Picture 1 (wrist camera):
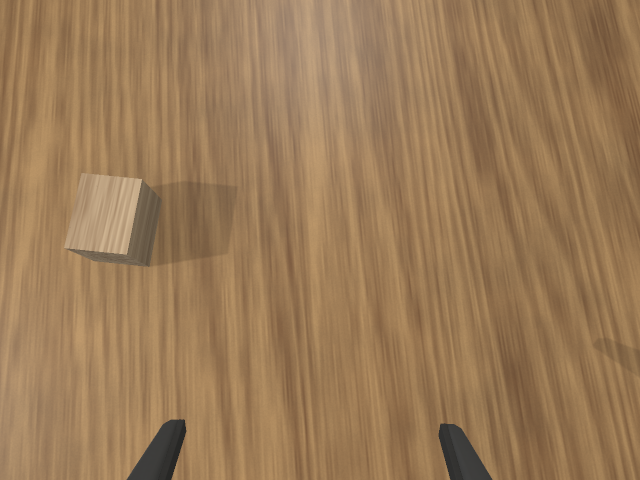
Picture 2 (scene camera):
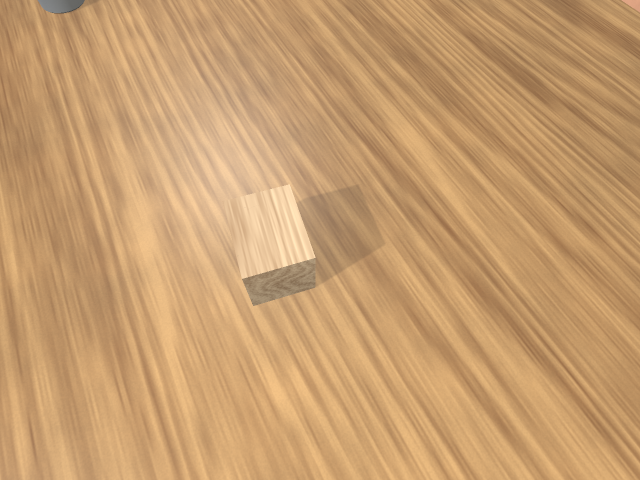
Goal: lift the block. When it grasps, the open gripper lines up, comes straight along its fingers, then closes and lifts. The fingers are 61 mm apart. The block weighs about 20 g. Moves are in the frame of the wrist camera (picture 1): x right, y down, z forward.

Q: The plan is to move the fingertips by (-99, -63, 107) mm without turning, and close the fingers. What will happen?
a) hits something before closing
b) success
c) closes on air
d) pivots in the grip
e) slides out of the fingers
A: c
